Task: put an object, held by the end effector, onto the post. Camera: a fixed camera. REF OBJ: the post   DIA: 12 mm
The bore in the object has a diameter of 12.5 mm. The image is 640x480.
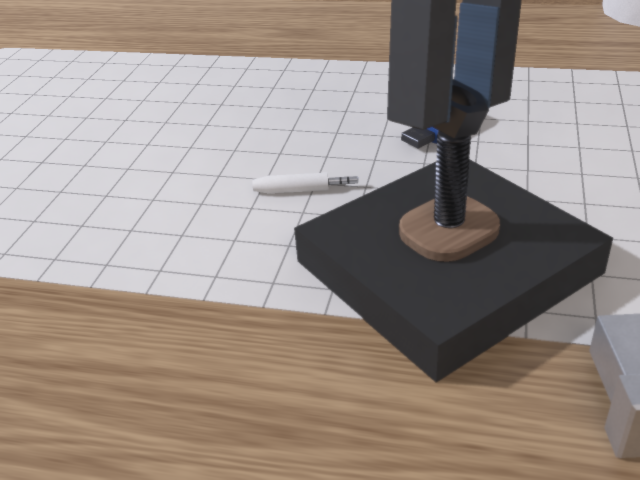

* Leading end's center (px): [446, 120]
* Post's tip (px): [454, 132]
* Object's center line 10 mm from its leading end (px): [459, 95]
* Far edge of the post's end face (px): [454, 124]
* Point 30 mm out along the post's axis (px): [459, 50]
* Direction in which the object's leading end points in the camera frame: [-0.30, 0.72, 0.63]
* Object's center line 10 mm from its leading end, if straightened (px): [448, 93]
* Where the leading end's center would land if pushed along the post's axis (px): [446, 134]
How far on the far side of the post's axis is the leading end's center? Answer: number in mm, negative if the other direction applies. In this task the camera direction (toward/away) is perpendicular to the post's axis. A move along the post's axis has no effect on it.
-2
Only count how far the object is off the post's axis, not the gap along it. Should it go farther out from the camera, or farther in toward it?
Farther out from the camera, 2 mm.
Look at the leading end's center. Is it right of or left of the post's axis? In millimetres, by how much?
Left, 3 mm
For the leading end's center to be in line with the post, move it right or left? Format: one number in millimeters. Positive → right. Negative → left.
3
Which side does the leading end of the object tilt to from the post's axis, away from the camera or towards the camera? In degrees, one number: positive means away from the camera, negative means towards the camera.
0
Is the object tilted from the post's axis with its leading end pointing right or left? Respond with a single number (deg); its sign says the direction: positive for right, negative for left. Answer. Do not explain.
-21
